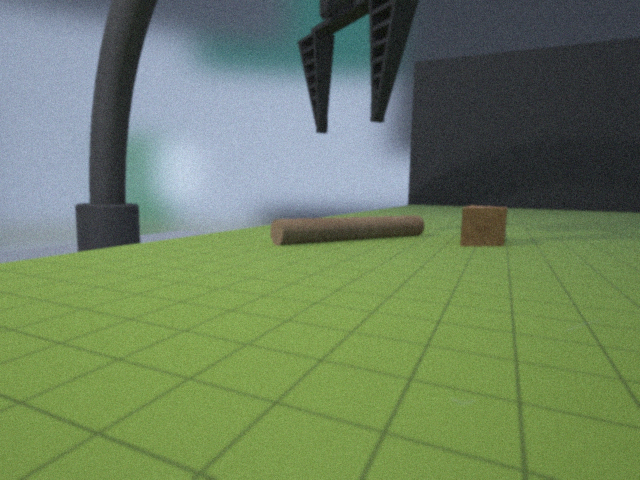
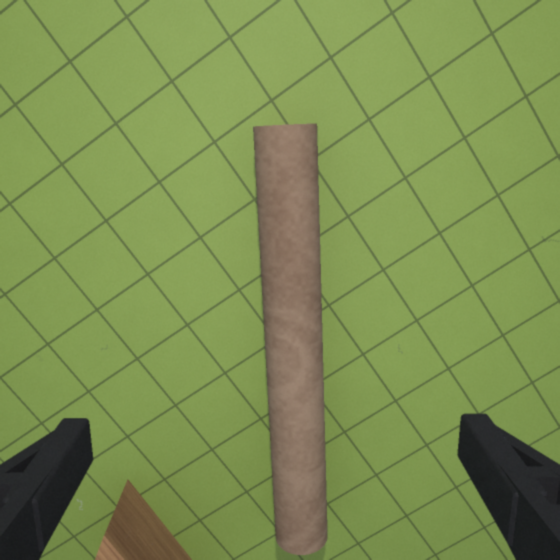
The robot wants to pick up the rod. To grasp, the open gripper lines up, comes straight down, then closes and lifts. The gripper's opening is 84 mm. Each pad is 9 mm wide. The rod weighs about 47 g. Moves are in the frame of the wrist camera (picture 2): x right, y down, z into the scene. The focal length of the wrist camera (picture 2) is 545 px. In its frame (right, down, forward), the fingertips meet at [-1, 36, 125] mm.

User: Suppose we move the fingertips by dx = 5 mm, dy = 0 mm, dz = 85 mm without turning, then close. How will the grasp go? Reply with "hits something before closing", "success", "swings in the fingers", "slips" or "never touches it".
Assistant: never touches it
